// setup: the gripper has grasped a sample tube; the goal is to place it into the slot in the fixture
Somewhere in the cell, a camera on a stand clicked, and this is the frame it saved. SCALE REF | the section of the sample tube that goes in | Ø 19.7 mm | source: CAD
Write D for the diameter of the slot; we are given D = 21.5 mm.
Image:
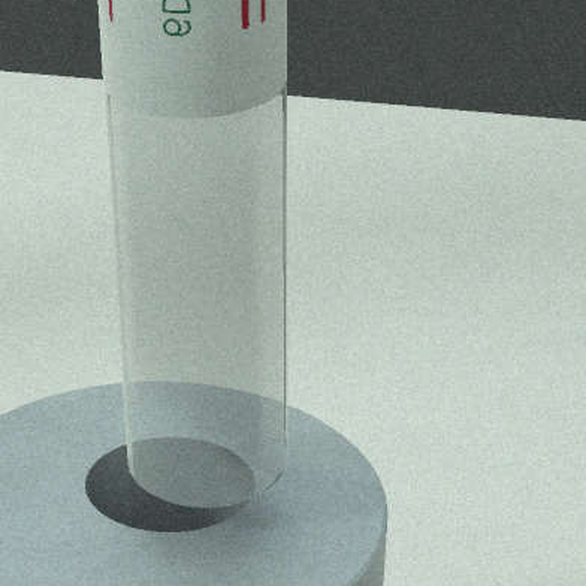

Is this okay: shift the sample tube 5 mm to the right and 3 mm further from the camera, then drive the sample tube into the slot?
No. That move goes the wrong way. Swing the sample tube's tail end 3° further from the camera, pivoting on its leading end. Move the sample tube 5 mm to the left and 3 mm further from the camera. Then guide it straight in.
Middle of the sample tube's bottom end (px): [207, 464]
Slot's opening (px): [170, 482]
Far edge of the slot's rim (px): [170, 437]
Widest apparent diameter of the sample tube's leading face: 143 px
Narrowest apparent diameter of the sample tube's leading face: 84 px
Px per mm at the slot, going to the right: 7.9
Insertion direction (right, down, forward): [0.01, 0.86, 0.51]
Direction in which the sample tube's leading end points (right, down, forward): [0.04, 0.84, 0.55]
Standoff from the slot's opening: 4 mm
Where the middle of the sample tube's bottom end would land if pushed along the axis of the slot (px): [207, 494]
